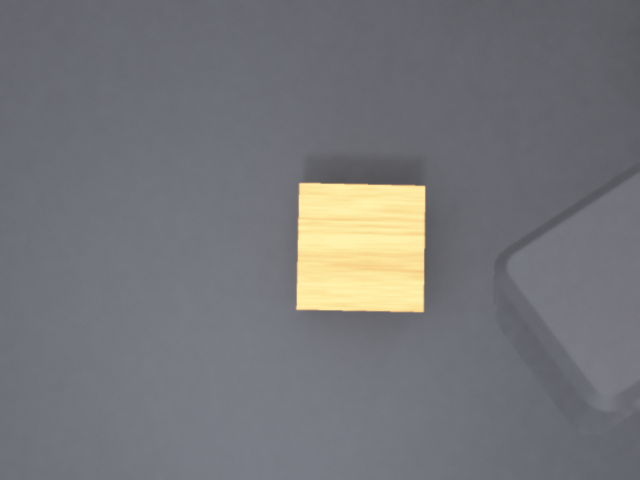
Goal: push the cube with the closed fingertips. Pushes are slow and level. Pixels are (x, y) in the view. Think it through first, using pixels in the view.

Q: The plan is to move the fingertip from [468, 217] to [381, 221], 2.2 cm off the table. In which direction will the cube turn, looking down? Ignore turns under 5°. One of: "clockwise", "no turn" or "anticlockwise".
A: Center of mass: [358, 250]
Looking along the push, its line passes 1.4 cm right of the center of mass.
Pushing on the right turns it counterclockwise.
Answer: anticlockwise
